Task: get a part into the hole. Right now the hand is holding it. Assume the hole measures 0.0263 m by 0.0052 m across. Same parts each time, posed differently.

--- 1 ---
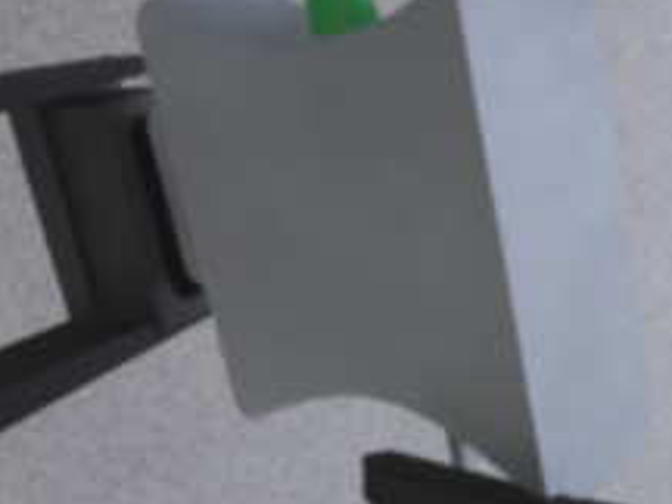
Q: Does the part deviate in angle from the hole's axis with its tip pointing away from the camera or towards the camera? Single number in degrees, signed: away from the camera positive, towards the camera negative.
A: -1.9
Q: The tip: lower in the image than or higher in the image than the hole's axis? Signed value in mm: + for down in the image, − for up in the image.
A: -2.0
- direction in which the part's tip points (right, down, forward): [-0.73, -0.05, 0.68]

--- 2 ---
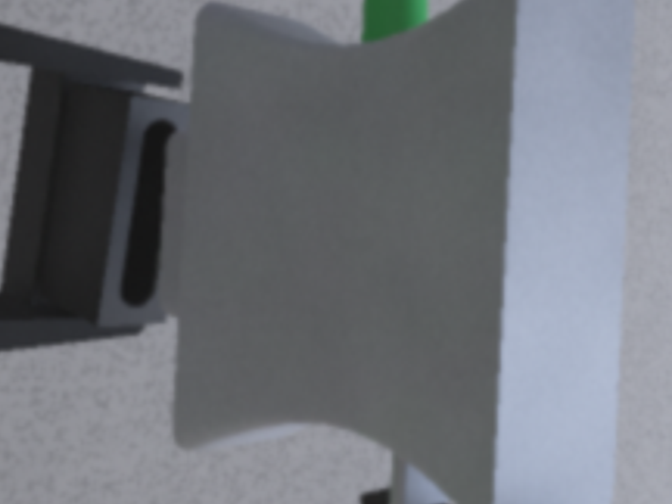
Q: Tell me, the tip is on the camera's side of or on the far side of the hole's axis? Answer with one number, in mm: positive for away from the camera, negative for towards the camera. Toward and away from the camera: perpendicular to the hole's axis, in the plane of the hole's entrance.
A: -0.2
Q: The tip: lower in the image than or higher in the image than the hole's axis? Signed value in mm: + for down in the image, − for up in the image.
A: -0.2
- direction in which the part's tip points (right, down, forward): [-0.74, -0.02, 0.67]

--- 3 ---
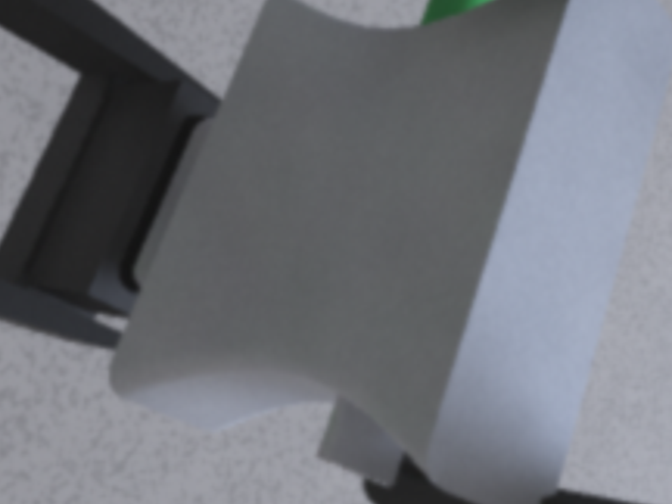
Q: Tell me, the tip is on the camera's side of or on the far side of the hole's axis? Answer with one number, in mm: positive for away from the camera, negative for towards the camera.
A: 0.0
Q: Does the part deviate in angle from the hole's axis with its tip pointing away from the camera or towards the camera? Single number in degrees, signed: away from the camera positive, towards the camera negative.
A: 0.1
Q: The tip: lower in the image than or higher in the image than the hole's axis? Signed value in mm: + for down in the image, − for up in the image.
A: 0.3
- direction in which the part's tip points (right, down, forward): [-0.74, -0.02, 0.67]

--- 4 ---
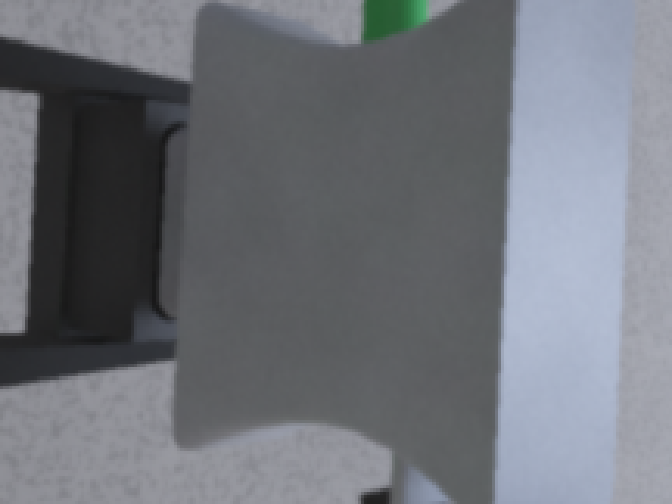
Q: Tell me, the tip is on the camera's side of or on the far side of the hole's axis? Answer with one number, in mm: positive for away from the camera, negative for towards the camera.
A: 0.0
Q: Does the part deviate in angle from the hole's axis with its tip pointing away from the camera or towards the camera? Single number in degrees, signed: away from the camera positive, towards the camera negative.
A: -0.2
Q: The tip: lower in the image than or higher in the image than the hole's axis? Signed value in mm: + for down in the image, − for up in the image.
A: 0.1
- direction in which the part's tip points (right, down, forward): [-0.74, -0.02, 0.67]

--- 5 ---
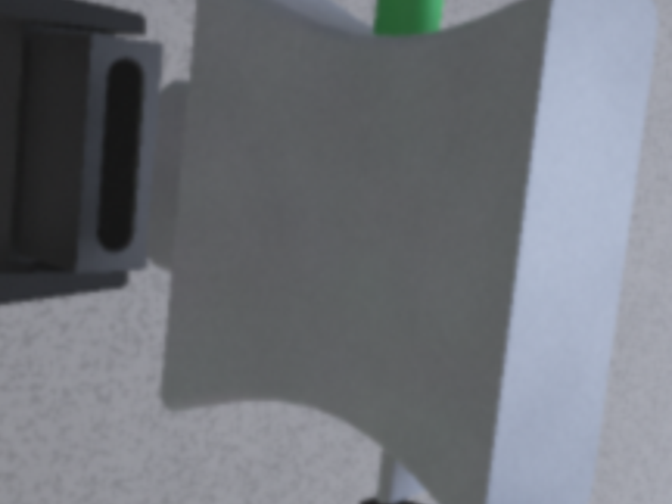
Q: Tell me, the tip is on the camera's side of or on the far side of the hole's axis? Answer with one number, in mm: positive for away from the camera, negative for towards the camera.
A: 2.3
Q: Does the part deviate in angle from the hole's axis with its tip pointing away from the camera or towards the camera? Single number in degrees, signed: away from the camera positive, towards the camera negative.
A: -3.6
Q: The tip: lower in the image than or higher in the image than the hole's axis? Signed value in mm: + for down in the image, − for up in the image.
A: 1.4
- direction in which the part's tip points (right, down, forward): [-0.76, -0.16, 0.62]

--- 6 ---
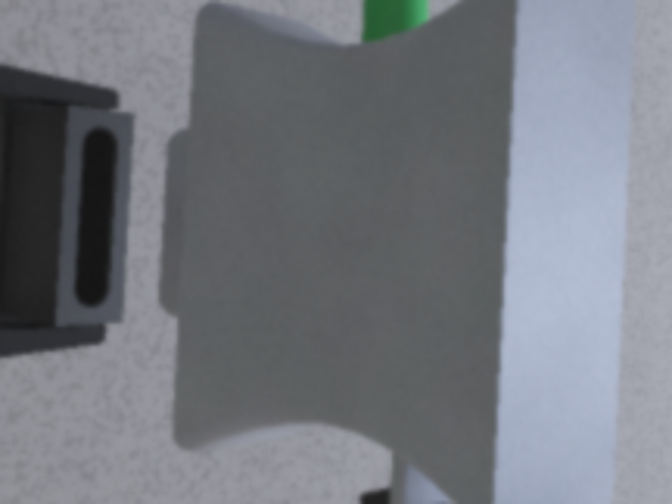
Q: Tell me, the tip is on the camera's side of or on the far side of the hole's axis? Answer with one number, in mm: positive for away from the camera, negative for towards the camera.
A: 0.0
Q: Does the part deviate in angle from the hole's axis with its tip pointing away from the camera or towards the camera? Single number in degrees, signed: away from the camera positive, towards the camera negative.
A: 0.0
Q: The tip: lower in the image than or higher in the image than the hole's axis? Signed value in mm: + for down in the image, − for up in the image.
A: 0.0
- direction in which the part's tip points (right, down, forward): [-0.74, -0.02, 0.67]
